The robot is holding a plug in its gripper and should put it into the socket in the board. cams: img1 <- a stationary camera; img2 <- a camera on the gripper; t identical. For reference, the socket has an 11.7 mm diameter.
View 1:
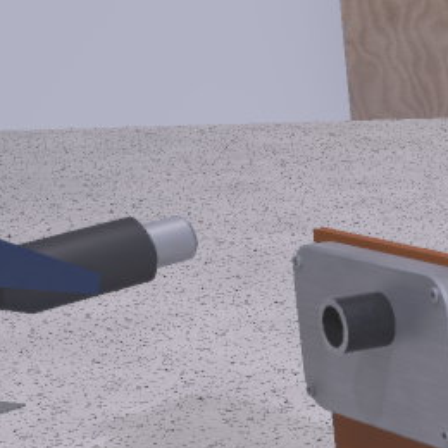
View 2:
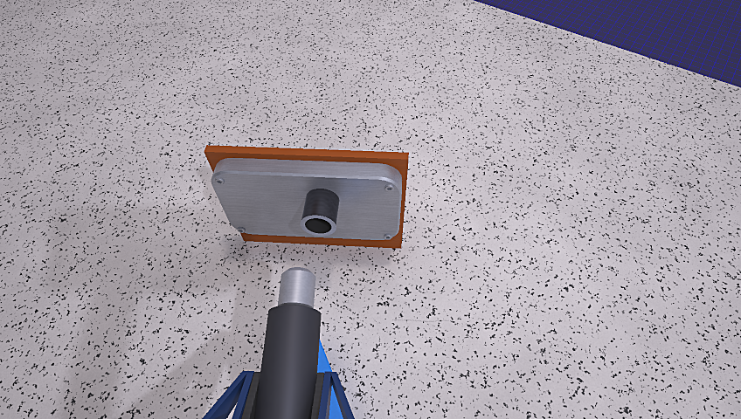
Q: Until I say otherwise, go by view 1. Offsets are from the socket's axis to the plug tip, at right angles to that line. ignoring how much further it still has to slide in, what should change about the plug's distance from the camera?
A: make it farther
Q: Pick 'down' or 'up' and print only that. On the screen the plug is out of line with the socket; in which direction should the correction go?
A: down
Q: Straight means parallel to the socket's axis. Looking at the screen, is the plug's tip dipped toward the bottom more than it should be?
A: No
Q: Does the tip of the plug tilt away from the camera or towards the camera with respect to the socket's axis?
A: away
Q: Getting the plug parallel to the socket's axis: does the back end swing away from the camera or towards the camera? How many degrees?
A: 2° away
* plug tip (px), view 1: (189, 235)
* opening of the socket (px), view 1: (333, 326)
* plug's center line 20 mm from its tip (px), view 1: (117, 255)
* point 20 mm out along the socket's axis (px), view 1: (266, 337)
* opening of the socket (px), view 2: (318, 225)
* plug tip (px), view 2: (299, 271)
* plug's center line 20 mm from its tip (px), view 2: (293, 332)
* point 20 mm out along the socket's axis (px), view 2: (311, 265)
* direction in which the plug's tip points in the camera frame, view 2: [0.01, -0.87, 0.50]
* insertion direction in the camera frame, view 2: [0.06, -0.80, 0.60]
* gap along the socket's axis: 38.8 mm
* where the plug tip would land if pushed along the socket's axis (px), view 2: (315, 182)
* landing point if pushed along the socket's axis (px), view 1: (326, 219)
